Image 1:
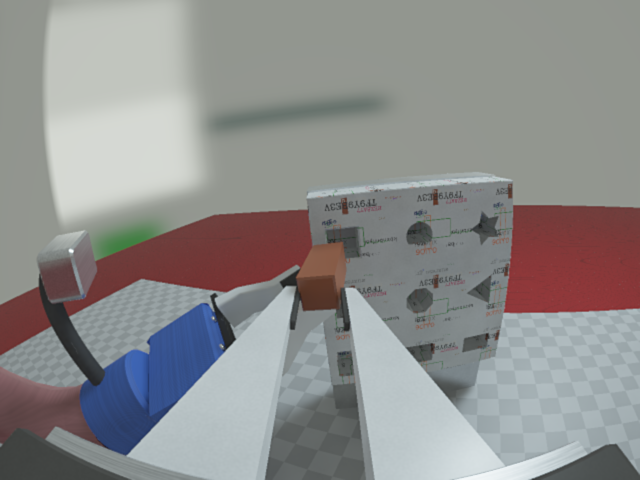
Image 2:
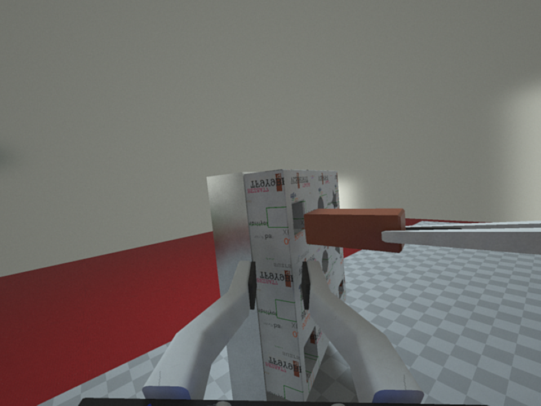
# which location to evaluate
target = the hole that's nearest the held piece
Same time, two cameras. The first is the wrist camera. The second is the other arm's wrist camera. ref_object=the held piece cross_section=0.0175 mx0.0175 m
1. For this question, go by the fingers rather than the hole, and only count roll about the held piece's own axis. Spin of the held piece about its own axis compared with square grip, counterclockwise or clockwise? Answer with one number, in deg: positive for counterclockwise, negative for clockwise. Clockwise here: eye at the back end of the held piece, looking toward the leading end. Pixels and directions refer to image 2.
10
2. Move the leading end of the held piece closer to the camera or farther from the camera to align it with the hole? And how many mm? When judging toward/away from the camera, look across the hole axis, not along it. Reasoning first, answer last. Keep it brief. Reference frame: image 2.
Image 2: leading end at (310, 225), hole at (299, 217)
Image 1: leading end at (330, 256), hole at (343, 244)
Let g be the gap along the axis, d the offset away from image 2's camera, and s the offset downward in image 2
s ≈ 5.2 mm
In image 2 it looks 6.7 mm out along the axis: 0.93 g + 0.37 d - 0.01 s = 6.7
In image 1 it looks -9.0 mm across the axis (right is positive): 0.96 d - 0.28 s = -9.0
Solving: g = 10.4 mm, d = -7.9 mm
=> 7.9 mm farther
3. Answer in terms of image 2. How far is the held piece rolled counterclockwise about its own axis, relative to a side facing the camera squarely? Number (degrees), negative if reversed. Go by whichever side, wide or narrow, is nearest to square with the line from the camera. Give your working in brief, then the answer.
Across its leading end, its midline runs from (309, 212) to (312, 238)
Square to the camera, that would run from (311, 212) to (310, 238)
So it's rolled about 15° counterclockwise
=> 15
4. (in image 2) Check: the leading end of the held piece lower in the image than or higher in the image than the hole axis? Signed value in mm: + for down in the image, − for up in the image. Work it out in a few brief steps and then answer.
Leading end at (310, 225), hole at (299, 217)
Gap along the axis ≈ 10.3 mm
Pushed straight in, it lands at (295, 225)
Its miss has a component of 8.1 px down in the image
Scale that way ≈ 1.57 px/mm
Offset = 8.1 / 1.57 = 5.2 mm
=> 5.2
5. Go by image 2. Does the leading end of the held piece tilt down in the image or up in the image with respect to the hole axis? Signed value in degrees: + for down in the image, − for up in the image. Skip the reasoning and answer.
-2
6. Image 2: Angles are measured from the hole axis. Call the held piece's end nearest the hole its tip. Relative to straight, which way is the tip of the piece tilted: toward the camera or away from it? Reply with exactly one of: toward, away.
away
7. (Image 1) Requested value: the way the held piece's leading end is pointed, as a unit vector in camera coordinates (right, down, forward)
[0.15, -0.30, 0.94]
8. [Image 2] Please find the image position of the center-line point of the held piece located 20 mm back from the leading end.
(343, 227)
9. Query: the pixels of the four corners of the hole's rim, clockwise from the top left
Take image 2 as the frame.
(292, 204), (303, 200), (306, 229), (295, 236)
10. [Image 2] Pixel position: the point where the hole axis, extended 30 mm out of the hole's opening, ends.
(347, 216)
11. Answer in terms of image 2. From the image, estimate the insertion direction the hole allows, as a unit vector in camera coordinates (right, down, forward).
[-0.87, 0.05, 0.48]
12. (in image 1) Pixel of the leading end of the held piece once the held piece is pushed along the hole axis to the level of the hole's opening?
(330, 251)
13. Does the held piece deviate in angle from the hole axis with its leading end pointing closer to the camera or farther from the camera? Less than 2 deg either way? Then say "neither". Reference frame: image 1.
neither
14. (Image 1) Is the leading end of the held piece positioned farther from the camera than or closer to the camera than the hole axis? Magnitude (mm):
3.4 mm farther
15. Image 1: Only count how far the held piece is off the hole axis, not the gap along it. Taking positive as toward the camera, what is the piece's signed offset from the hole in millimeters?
-3.4 mm
